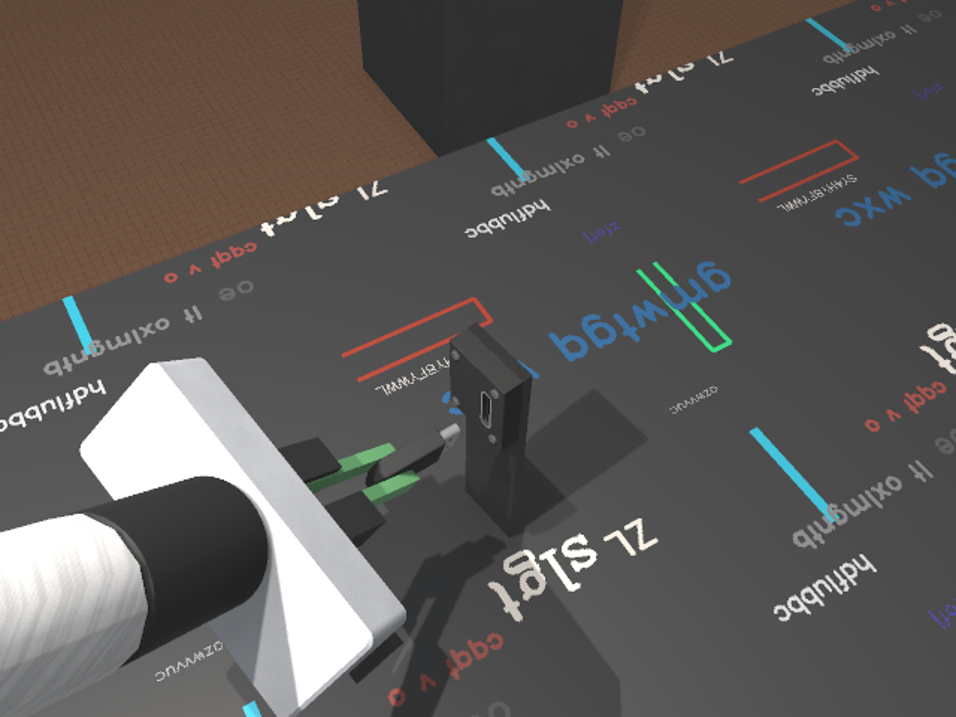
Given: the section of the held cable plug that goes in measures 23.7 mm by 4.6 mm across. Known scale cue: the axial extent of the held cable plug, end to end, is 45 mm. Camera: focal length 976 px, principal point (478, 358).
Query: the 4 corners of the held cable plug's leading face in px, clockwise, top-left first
(455, 421), (461, 430), (452, 446), (447, 438)
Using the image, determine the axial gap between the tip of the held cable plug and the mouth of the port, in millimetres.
20 mm
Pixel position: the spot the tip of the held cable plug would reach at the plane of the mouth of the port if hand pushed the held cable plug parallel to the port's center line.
(487, 412)
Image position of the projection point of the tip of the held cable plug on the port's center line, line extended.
(452, 432)
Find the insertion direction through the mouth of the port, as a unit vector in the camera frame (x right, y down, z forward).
[0.77, -0.50, 0.40]
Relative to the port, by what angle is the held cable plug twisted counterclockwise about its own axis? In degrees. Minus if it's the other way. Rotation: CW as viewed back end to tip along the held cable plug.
-17
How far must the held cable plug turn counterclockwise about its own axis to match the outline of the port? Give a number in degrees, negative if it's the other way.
+17
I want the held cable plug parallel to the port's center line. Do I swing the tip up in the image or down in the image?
up
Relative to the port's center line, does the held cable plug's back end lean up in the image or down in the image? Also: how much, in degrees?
up, 4 degrees
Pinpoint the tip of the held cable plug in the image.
(454, 434)
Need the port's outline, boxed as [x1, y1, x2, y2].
[481, 391, 490, 428]
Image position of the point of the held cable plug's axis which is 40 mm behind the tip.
(379, 478)
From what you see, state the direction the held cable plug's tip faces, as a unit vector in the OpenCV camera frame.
[0.82, -0.45, 0.36]
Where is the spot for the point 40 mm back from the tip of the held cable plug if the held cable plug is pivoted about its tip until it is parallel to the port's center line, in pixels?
(383, 482)
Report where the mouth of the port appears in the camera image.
(486, 410)
